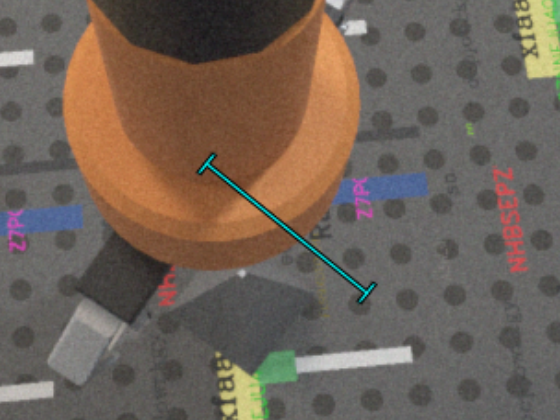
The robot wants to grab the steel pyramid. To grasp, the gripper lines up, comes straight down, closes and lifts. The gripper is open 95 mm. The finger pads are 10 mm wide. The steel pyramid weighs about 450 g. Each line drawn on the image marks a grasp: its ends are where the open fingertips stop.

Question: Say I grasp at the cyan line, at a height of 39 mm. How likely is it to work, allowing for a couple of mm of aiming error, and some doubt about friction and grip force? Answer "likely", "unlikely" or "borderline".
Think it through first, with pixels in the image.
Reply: Open fingertips: (206, 163) and (366, 292)
Way in: clear.
Between the pads: nothing. They close 18 mm to the side of it.
Answer: unlikely
